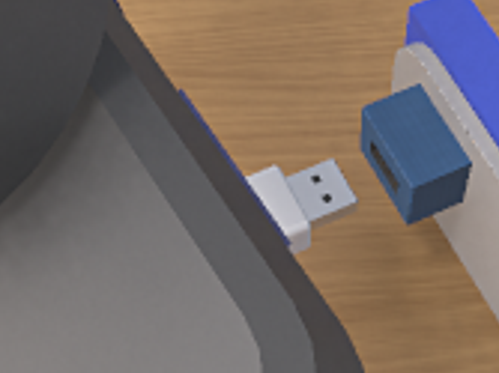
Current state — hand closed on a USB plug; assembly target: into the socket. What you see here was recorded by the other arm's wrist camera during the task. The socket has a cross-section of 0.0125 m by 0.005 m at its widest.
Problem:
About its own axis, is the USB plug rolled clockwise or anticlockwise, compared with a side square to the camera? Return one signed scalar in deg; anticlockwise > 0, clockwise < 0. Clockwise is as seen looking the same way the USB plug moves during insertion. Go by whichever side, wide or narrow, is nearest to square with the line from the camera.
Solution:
29
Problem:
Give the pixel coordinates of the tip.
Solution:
(345, 184)
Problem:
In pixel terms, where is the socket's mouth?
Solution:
(384, 167)
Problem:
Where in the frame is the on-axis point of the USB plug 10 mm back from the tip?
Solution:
(303, 202)
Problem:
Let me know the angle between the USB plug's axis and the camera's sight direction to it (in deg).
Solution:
75
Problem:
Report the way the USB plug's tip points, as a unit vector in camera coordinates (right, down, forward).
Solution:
[0.90, -0.40, 0.17]
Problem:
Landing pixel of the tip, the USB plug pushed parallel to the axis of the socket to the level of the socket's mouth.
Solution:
(384, 168)
